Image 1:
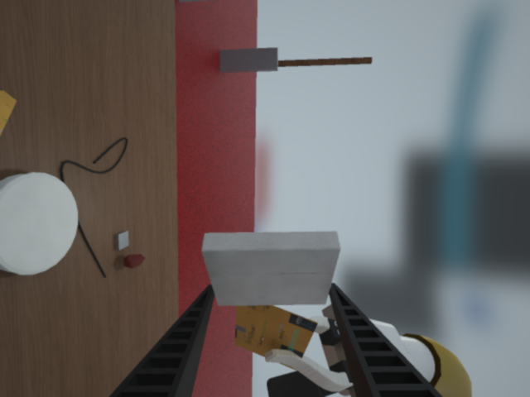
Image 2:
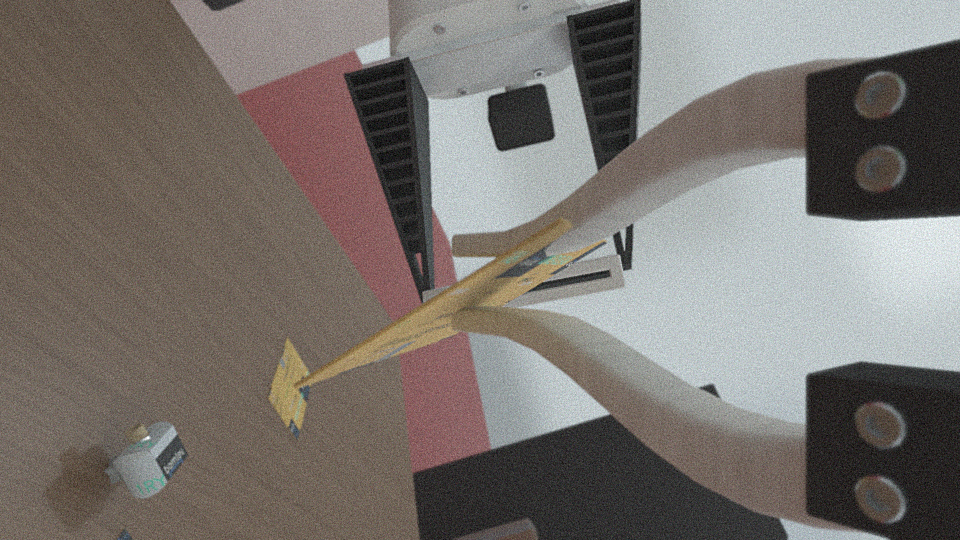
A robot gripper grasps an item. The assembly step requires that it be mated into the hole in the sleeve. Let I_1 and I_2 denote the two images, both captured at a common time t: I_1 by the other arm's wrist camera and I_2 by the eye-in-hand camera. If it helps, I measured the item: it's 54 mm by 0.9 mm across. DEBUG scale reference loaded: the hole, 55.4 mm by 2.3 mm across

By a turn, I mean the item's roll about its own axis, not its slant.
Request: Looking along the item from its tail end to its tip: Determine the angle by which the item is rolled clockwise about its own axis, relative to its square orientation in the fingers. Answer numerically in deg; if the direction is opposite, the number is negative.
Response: -31
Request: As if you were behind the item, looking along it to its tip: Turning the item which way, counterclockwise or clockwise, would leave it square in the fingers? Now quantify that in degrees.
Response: 31° clockwise
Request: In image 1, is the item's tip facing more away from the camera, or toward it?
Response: Toward
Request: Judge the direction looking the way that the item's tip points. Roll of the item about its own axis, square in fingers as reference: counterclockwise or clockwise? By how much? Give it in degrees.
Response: 31° counterclockwise
